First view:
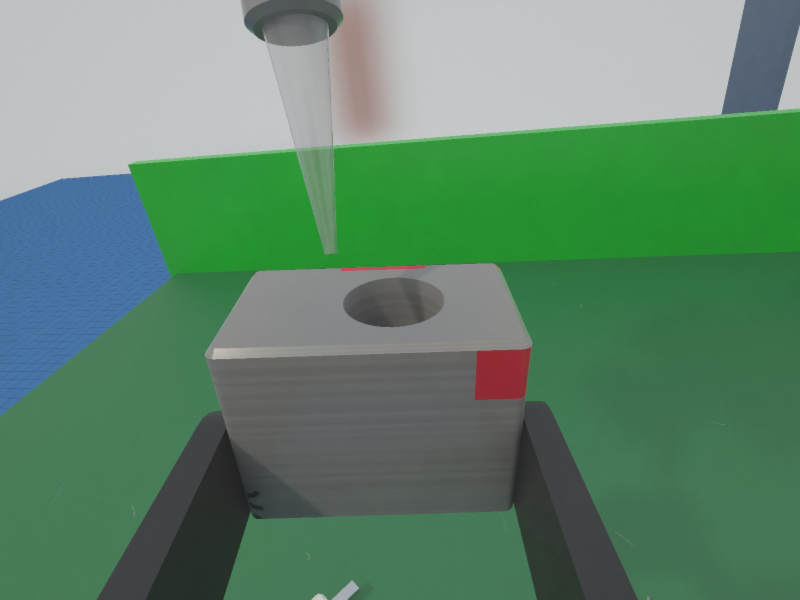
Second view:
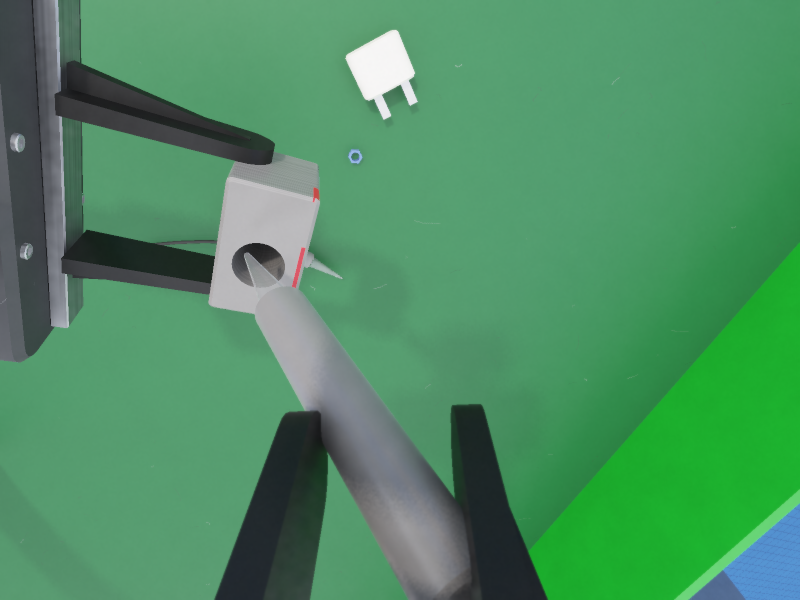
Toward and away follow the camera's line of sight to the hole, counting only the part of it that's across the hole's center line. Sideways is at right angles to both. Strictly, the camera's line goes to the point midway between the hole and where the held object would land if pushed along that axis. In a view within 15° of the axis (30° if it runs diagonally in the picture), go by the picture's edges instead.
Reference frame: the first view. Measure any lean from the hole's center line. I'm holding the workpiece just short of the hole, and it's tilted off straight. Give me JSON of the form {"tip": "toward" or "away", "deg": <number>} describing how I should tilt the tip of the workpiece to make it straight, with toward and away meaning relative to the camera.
{"tip": "away", "deg": 21}
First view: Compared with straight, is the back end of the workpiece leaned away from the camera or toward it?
Away from the camera
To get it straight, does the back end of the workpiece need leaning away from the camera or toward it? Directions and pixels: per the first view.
Toward the camera
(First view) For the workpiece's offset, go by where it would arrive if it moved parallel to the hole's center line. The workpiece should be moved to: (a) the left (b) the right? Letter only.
b
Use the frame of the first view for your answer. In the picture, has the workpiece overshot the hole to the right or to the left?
It has overshot to the left.
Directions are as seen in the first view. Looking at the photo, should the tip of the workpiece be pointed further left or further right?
It should be pointed further left.
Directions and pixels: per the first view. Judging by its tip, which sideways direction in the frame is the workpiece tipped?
Right
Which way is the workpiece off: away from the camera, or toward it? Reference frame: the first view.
toward
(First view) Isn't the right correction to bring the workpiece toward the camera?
No
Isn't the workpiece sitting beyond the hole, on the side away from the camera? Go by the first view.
No
